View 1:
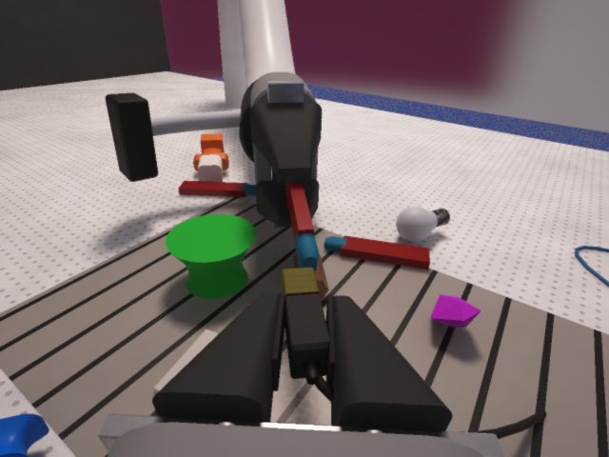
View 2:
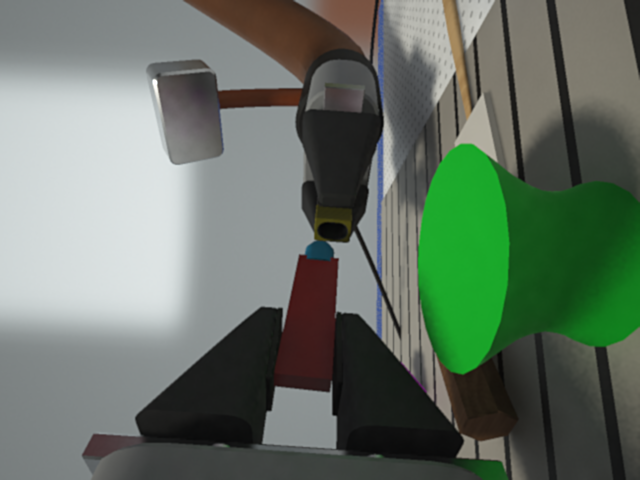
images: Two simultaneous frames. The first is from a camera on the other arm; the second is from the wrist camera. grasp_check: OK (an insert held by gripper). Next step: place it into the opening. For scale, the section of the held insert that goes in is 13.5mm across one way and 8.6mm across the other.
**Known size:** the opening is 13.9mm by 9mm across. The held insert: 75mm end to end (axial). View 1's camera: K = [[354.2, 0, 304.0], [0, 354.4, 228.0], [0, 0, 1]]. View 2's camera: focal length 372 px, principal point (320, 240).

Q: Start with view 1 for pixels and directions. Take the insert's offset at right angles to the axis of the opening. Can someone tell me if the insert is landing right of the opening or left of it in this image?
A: It's landing right of it.

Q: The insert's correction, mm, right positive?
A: -6.5 mm

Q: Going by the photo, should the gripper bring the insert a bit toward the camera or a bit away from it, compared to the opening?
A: A bit away from the camera, 4.1 mm.

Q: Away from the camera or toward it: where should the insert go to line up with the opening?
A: Away from it
